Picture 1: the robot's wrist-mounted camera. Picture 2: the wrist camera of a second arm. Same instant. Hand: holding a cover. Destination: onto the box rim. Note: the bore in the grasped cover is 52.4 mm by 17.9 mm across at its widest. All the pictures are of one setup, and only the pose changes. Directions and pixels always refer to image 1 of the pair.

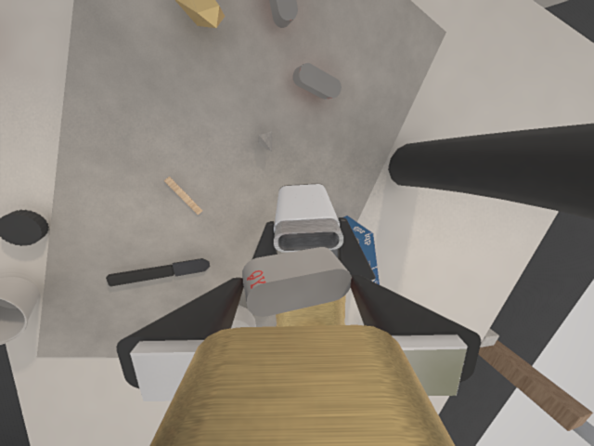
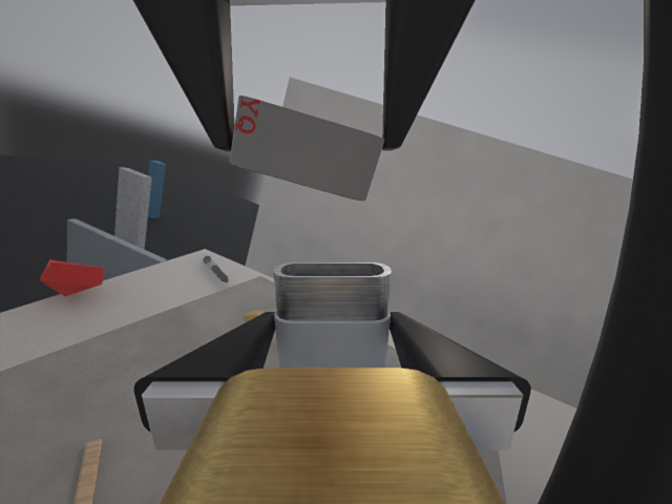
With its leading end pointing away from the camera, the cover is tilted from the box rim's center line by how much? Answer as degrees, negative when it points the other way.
0

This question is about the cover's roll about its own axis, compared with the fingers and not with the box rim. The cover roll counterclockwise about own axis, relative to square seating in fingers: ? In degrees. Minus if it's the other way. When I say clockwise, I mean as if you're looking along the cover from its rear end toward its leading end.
0

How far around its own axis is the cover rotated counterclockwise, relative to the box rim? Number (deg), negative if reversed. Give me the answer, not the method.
-2

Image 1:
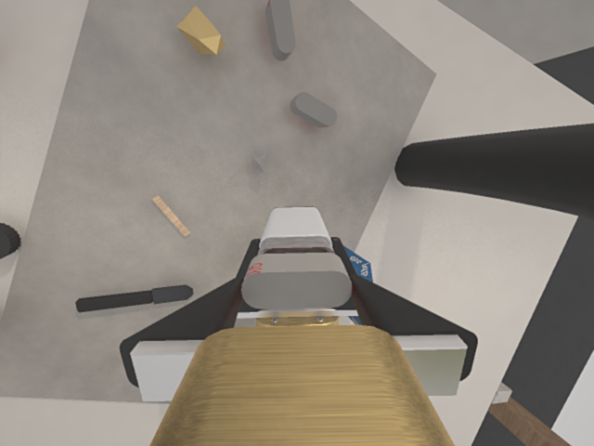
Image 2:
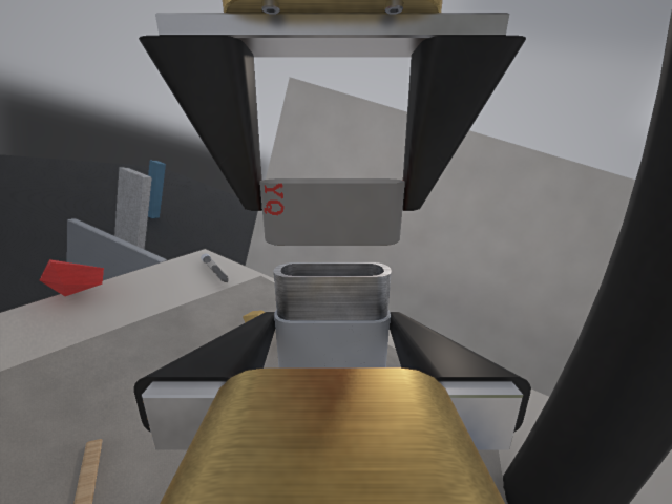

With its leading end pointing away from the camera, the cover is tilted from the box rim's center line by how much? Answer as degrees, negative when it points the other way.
0

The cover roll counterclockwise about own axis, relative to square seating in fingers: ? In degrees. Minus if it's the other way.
0

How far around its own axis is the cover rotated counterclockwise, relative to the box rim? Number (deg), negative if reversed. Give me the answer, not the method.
0
